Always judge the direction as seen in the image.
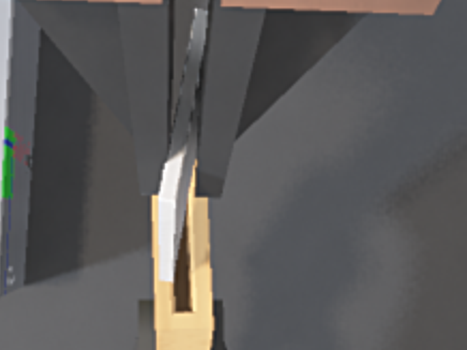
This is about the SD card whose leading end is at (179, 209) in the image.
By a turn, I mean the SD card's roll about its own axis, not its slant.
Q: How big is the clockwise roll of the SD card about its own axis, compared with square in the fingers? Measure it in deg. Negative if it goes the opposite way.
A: 8

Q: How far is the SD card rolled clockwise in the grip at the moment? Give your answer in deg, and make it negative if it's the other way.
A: 8

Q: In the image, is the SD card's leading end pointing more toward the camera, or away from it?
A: away
